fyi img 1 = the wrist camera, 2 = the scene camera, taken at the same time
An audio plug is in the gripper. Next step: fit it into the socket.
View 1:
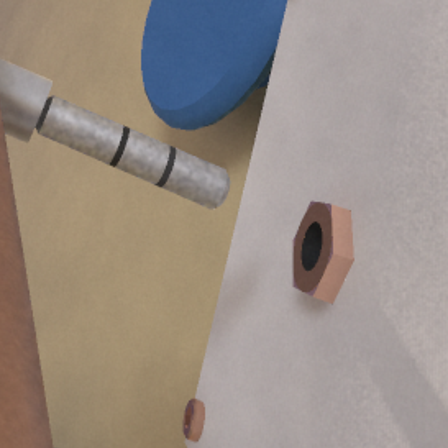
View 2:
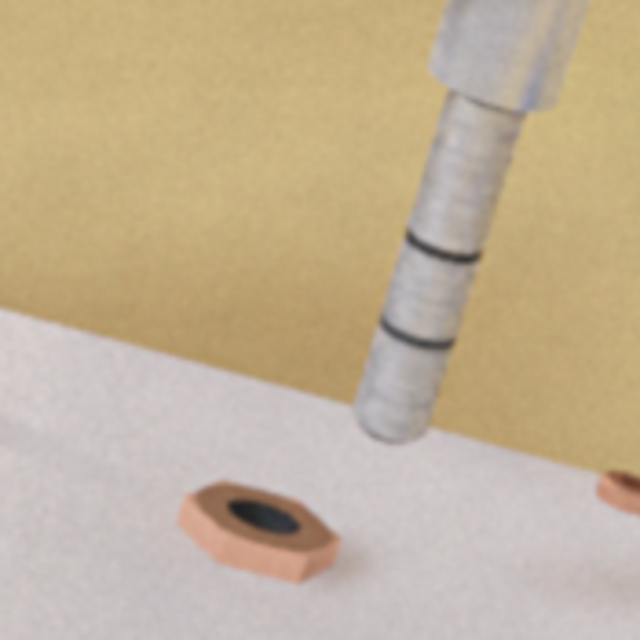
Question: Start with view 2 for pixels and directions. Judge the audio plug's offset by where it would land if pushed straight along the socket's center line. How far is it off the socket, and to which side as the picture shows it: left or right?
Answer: 7 mm to the right
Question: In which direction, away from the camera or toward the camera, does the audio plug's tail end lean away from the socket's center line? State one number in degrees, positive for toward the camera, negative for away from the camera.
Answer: 5
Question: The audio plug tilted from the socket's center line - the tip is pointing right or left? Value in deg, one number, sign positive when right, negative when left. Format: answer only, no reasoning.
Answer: 2
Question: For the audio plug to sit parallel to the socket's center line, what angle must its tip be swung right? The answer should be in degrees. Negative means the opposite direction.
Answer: -2
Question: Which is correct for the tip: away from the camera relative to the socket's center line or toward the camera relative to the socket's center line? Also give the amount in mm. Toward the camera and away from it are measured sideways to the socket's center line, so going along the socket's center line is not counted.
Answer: toward, 2 mm
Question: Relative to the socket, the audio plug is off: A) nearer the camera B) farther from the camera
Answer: A
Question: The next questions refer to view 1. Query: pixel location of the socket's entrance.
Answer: (311, 246)
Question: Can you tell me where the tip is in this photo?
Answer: (223, 191)
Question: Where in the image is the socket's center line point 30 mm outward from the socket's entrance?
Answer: (102, 173)
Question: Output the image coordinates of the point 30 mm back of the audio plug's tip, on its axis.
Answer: (40, 112)
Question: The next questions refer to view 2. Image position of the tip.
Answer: (386, 432)
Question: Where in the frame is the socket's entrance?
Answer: (263, 517)
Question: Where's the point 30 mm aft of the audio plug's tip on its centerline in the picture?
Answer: (492, 83)
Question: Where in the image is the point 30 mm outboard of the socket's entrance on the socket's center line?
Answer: (373, 179)
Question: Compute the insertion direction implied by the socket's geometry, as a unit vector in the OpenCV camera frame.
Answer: [-0.29, 0.83, 0.48]
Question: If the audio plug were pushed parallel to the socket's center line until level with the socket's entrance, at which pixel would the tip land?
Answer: (344, 554)
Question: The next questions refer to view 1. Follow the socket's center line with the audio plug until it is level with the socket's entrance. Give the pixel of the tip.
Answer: (298, 217)
